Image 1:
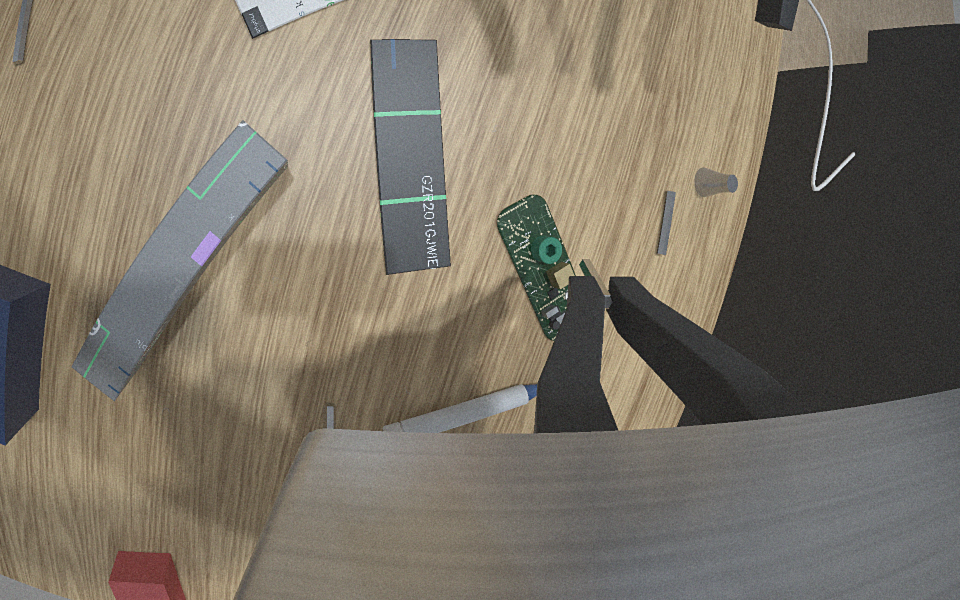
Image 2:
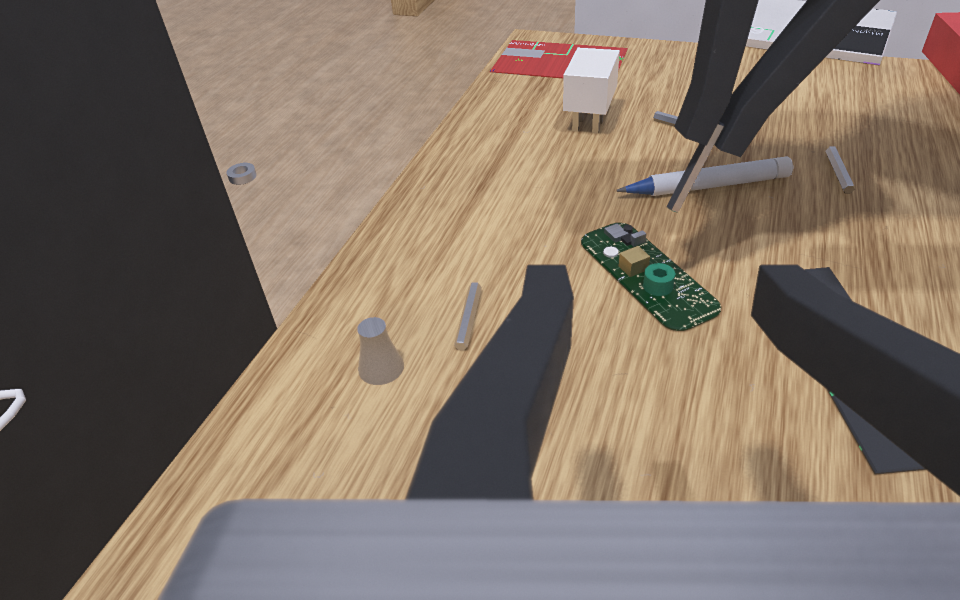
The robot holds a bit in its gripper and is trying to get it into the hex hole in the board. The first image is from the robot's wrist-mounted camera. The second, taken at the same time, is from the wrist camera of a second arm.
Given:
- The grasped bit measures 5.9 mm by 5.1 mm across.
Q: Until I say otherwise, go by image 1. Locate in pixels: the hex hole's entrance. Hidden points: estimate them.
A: (551, 250)
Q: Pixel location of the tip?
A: (585, 264)
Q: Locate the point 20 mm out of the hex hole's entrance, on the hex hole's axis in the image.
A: (574, 256)
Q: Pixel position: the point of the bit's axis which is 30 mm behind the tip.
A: (601, 293)
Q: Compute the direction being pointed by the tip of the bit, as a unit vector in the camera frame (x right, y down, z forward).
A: [0.01, -0.41, 0.91]
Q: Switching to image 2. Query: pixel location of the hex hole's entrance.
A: (660, 272)
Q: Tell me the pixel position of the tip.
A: (672, 209)
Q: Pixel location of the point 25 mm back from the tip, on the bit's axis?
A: (702, 152)
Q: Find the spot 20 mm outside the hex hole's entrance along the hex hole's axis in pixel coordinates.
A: (665, 235)
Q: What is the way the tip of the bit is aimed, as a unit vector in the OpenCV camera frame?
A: [-0.33, 0.81, 0.48]
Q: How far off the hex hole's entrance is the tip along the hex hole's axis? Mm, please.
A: 31 mm
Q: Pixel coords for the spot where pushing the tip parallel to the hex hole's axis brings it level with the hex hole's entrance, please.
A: (663, 269)
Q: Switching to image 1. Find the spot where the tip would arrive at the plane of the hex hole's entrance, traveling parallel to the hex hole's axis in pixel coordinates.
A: (547, 254)
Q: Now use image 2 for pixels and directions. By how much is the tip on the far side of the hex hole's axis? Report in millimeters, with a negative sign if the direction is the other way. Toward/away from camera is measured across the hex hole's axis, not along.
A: 2
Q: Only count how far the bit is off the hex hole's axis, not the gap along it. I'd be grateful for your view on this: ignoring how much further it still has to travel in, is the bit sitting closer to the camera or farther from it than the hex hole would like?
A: farther
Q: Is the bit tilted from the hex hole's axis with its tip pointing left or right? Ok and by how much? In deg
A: Left, 19°
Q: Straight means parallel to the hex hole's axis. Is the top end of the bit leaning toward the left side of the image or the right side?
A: Right side
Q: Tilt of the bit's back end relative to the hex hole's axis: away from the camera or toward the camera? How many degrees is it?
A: Away, 18°
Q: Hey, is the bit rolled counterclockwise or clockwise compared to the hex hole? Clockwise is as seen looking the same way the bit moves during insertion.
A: Clockwise
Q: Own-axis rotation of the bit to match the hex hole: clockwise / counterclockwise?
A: Counterclockwise
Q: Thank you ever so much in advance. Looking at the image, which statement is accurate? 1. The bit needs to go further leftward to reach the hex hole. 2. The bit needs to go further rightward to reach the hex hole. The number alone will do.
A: 1
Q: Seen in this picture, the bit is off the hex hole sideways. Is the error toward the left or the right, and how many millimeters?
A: Toward the right, 1 mm
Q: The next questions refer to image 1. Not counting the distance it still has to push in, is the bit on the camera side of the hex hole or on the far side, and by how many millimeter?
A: On the camera side, 1 mm.
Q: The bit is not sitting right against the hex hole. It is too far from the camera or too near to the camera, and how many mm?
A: Too near to the camera, by 1 mm.
